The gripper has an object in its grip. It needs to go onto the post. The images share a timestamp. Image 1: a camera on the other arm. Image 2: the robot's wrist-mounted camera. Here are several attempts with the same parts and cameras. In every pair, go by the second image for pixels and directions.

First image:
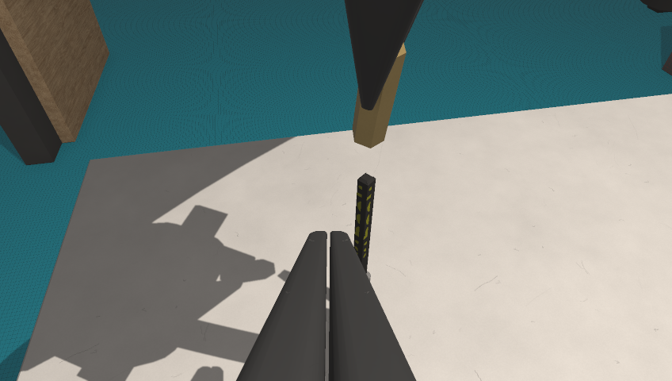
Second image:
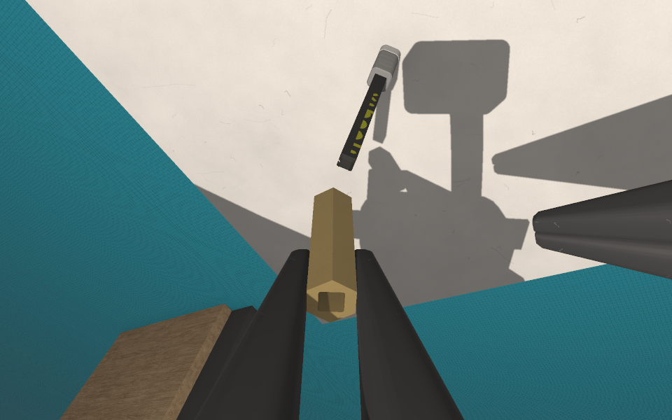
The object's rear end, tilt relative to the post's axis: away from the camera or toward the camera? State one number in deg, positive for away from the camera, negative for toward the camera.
-12
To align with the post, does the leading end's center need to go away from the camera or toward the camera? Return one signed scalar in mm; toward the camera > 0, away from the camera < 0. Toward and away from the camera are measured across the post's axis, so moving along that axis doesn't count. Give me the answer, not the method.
0.3
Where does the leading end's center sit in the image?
(332, 205)
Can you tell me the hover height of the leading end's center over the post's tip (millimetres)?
24.5

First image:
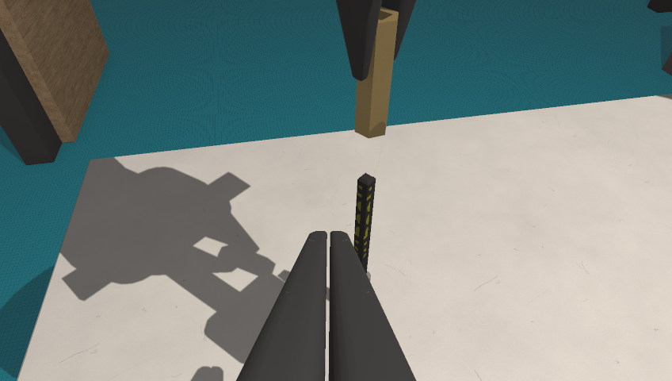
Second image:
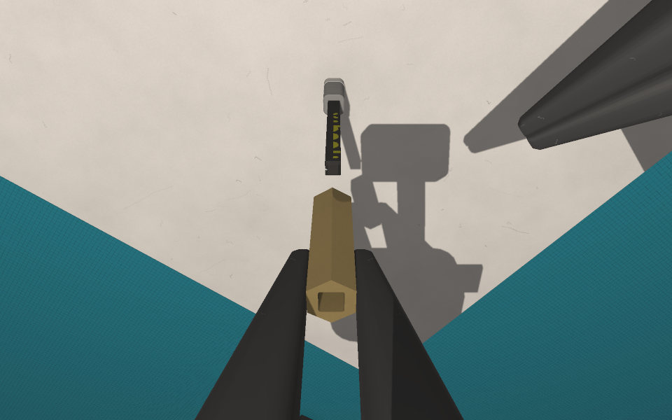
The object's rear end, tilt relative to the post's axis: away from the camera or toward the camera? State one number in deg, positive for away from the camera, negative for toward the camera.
0
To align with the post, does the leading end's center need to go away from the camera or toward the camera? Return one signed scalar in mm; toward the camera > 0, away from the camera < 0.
0.0
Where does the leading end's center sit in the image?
(332, 205)
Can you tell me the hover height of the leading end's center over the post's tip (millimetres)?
27.2

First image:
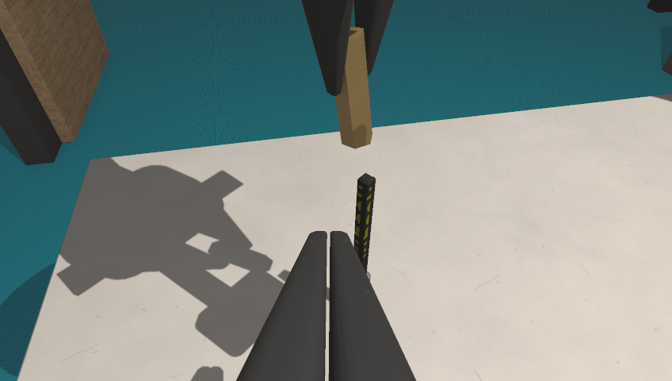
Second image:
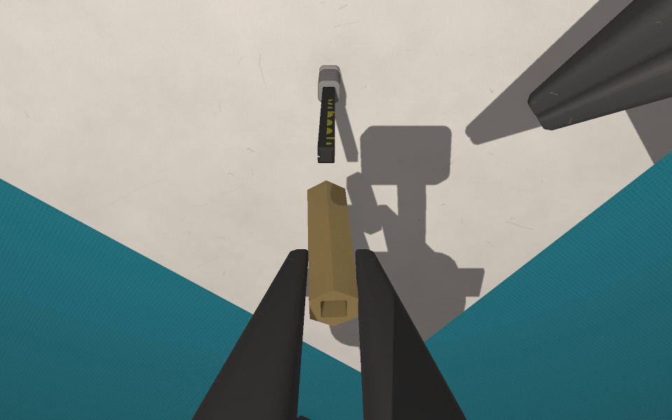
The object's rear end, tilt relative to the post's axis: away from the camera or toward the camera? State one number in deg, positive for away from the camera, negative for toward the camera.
7
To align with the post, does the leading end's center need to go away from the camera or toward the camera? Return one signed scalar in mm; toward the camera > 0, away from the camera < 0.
6.4
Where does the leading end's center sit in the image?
(326, 197)
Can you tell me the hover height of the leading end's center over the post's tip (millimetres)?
18.7

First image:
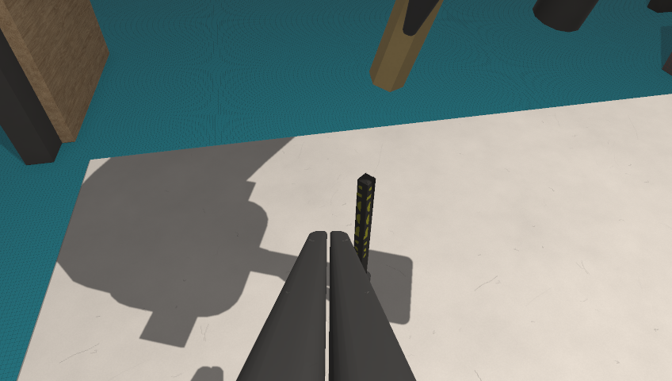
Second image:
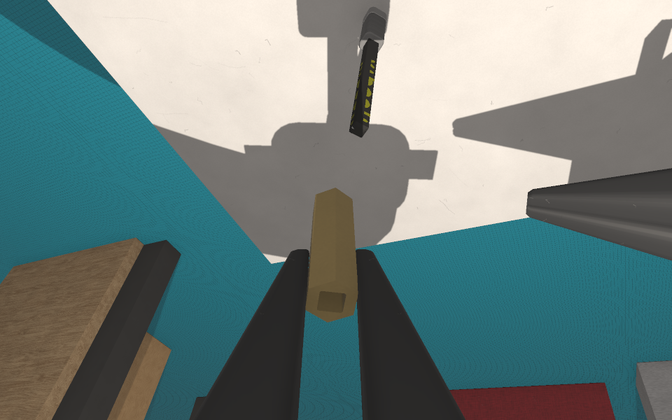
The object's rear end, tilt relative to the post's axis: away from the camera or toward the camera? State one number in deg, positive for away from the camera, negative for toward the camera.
-16
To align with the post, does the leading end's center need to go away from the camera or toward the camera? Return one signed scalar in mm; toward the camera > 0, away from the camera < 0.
-3.4
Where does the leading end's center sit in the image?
(332, 205)
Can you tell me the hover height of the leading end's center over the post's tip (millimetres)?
47.7
